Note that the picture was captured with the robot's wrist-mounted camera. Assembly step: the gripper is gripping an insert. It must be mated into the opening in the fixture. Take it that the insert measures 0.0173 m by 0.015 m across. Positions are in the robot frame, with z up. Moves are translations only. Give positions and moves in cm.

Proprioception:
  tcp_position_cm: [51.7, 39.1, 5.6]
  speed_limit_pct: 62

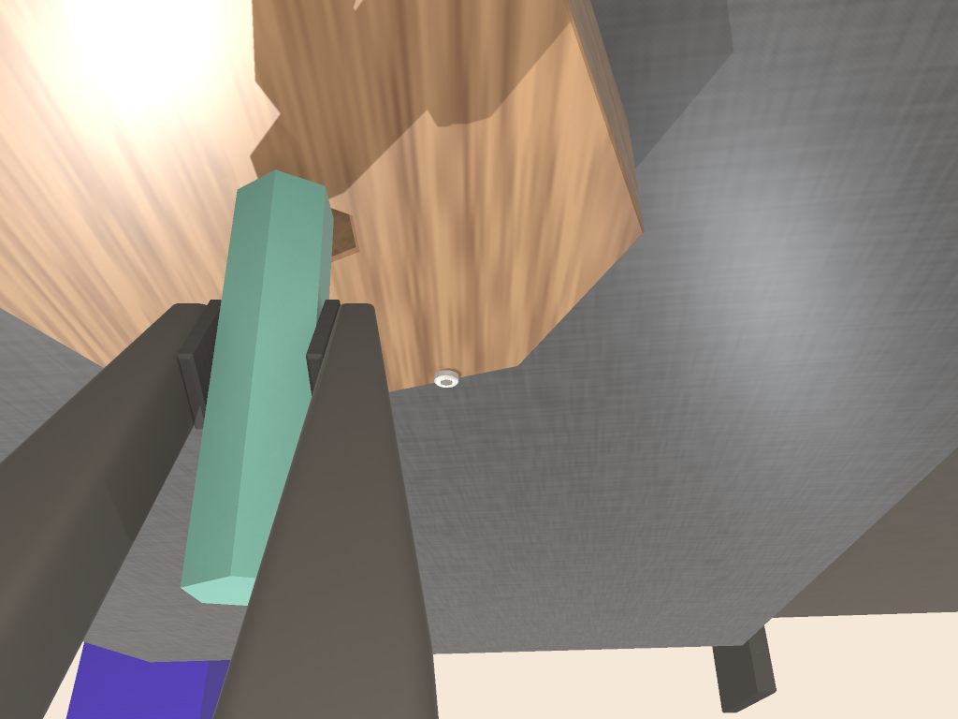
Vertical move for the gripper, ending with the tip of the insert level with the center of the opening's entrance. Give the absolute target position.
[51.7, 39.1, 5.2]

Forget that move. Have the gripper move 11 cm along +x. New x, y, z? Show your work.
Now at [51.7, 39.1, 5.6]
Move by [11.0, 0.0, 0.0]
x: 51.7 + 11.0 = 62.7
y: 39.1 + 0.0 = 39.1
z: 5.6 + 0.0 = 5.6
So: [62.7, 39.1, 5.6]
